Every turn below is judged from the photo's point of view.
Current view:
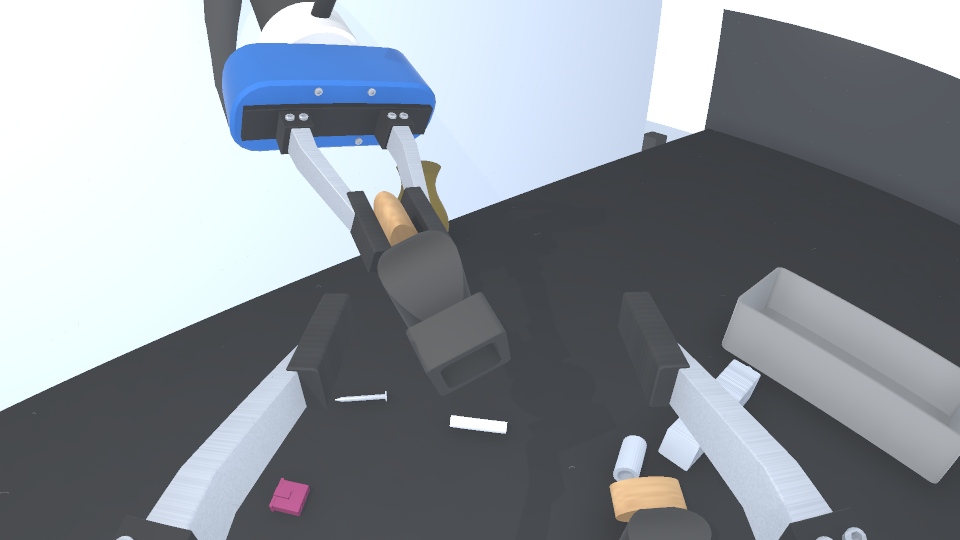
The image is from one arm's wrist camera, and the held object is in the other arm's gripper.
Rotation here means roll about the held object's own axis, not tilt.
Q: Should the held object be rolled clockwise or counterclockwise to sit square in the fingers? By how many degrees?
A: 30° clockwise

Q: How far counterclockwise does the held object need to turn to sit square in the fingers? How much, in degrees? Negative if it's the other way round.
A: -30

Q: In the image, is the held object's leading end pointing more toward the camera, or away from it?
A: Toward
